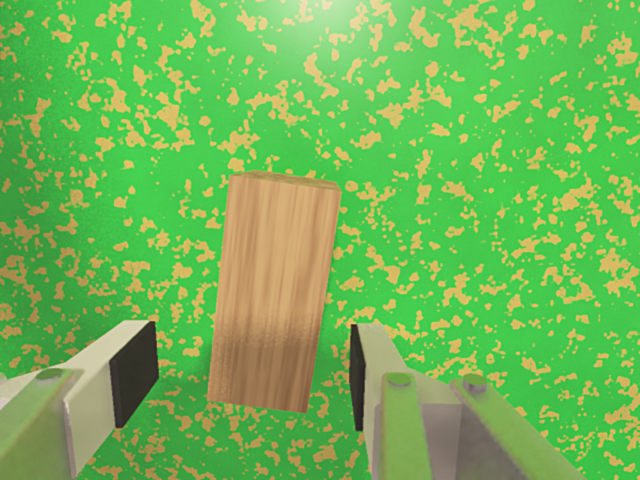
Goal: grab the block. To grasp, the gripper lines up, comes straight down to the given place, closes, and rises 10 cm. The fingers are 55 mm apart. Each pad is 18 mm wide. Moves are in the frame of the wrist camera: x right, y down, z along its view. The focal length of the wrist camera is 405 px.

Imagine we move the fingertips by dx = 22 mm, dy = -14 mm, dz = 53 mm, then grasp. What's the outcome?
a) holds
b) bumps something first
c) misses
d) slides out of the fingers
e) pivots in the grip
b

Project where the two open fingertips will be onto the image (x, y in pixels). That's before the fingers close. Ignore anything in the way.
[262, 281] and [393, 283]

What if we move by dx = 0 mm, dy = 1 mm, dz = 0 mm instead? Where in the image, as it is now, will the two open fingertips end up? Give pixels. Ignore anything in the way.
[157, 354] and [349, 356]

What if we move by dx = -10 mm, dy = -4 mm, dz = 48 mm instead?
[181, 306] and [316, 308]

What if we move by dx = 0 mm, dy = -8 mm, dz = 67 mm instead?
[217, 292] and [338, 294]

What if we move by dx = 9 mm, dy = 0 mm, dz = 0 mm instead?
[188, 349] and [380, 351]
